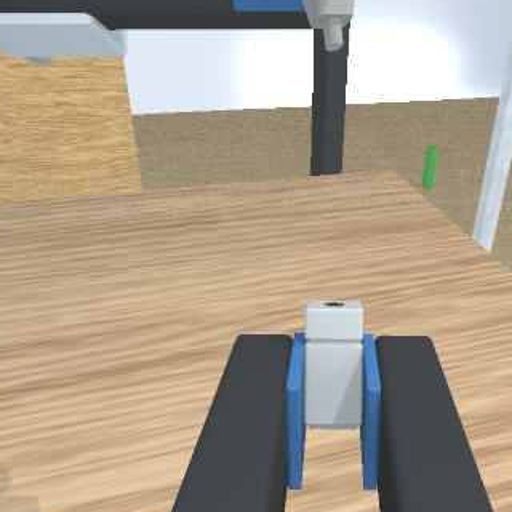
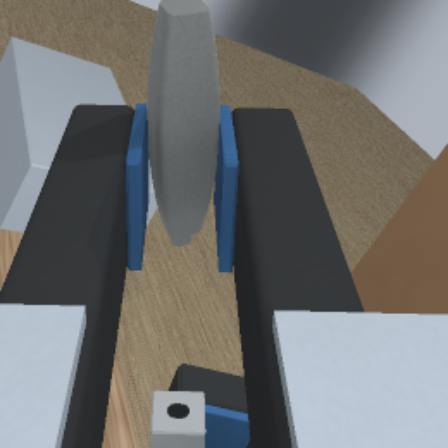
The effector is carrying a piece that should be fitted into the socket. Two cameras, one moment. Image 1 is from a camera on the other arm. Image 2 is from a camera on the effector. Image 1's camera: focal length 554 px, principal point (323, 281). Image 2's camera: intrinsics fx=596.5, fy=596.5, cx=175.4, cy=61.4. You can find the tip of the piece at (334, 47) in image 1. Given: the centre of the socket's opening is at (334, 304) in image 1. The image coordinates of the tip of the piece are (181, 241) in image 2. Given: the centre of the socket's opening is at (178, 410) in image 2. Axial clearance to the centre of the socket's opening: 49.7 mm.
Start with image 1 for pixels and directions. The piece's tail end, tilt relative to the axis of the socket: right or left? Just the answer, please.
Left
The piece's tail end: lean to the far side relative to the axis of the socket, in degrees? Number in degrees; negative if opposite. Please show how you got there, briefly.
If it were straight, the piece would be seen about 108° from end-on
It's seen about 108° from end-on
Its tail end leans 108 - 108 = 0°
Final answer: 0
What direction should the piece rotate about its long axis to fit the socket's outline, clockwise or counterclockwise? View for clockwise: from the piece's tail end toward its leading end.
Clockwise
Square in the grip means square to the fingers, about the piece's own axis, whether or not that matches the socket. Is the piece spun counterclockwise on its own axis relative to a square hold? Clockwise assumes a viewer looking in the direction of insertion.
Yes
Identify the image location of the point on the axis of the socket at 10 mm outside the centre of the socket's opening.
(334, 254)
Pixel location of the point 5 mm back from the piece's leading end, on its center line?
(331, 20)
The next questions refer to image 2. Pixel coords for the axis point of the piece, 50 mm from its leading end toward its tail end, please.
(183, 19)
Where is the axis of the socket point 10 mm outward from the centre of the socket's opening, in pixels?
(178, 380)
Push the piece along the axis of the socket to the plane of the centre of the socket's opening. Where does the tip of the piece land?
(178, 412)
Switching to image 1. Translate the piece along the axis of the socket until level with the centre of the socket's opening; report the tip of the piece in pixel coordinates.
(332, 304)
